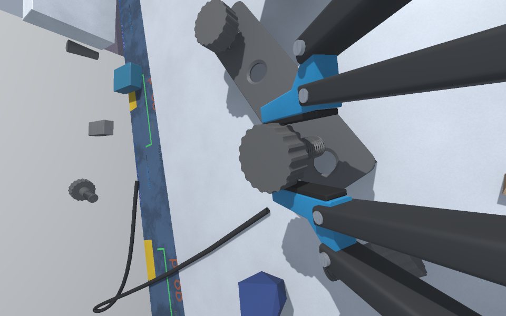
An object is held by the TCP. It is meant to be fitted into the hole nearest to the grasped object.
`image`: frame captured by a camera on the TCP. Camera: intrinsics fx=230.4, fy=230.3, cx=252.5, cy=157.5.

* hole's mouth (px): (323, 162)
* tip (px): (315, 146)
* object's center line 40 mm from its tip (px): (267, 158)
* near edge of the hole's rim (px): (335, 164)
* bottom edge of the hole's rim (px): (322, 173)
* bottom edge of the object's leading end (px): (315, 156)
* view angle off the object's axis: 30°
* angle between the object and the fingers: 69°
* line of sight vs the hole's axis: 17°
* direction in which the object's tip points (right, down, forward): [0.70, -0.16, 0.70]
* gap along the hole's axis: 3 mm
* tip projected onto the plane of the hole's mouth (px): (317, 146)

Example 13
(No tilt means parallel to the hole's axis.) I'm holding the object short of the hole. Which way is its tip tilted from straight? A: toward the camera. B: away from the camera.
A

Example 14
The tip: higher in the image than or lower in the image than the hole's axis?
higher

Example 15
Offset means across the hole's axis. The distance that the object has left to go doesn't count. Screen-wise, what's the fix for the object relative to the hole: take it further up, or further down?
Take it further down on the screen.

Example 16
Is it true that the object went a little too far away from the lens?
Yes

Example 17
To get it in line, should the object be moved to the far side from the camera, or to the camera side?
To the camera side, 5 mm.

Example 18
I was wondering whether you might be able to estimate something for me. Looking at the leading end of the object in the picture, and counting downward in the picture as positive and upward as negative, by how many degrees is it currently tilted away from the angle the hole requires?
-12°

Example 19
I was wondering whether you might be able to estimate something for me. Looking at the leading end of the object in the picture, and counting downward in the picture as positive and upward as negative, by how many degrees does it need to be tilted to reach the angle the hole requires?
+12°
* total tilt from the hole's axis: 15°
